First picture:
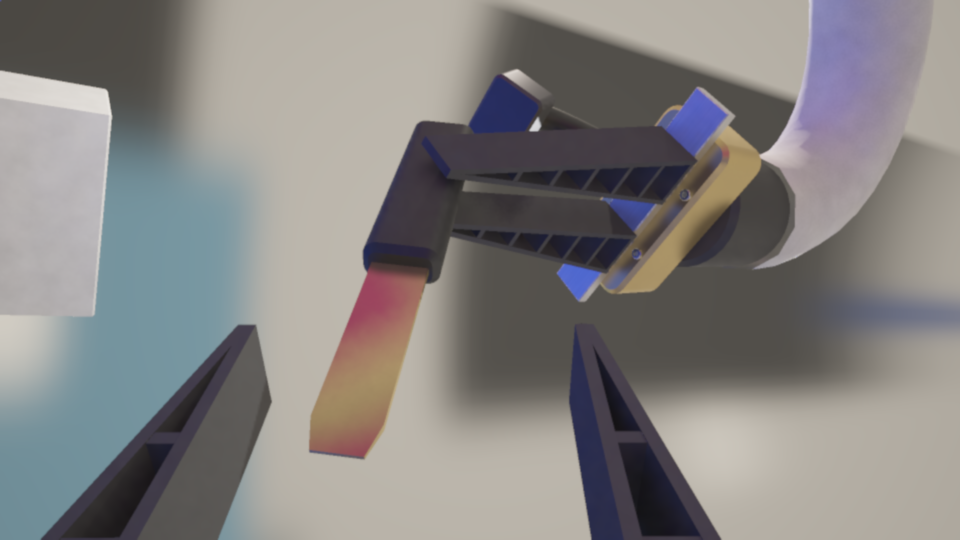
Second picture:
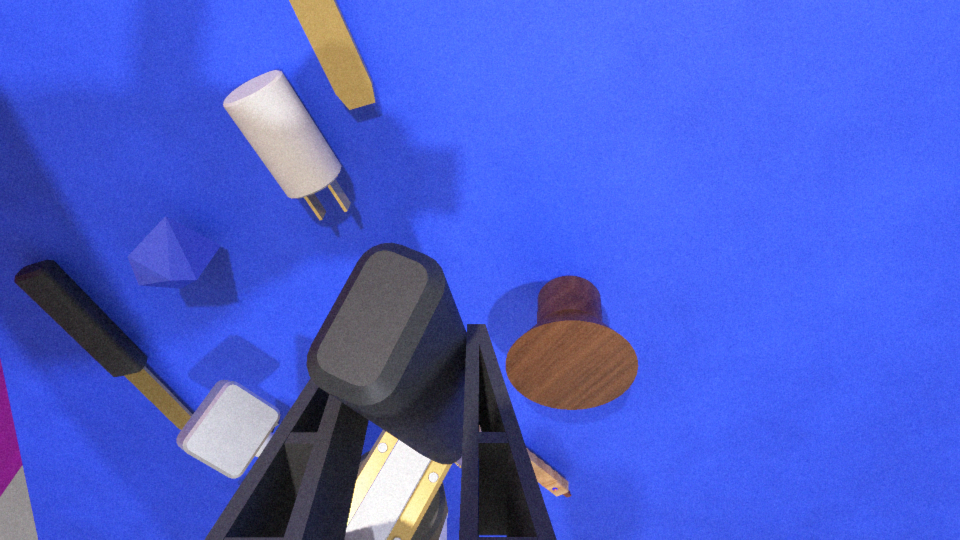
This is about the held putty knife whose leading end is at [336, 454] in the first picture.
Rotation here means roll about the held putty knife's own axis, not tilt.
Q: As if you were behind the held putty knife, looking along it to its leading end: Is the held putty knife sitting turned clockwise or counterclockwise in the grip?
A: Clockwise
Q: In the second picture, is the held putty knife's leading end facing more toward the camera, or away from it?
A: Away
